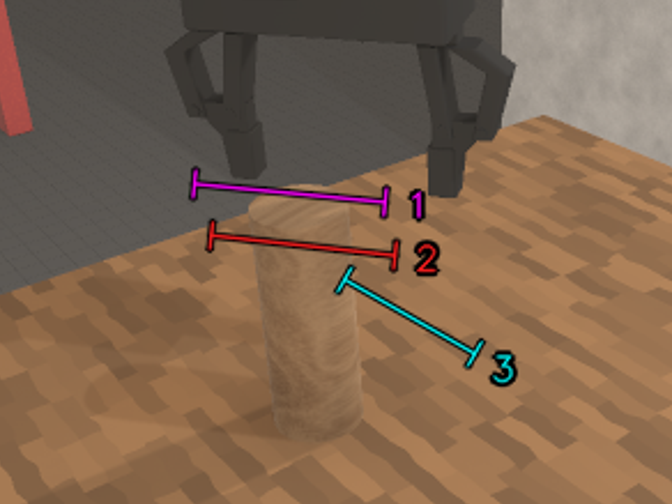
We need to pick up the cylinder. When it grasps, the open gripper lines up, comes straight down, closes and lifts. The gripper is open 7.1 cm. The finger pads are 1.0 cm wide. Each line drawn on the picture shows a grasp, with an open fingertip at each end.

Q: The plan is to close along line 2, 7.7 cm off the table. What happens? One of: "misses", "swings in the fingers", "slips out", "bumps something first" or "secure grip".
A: secure grip
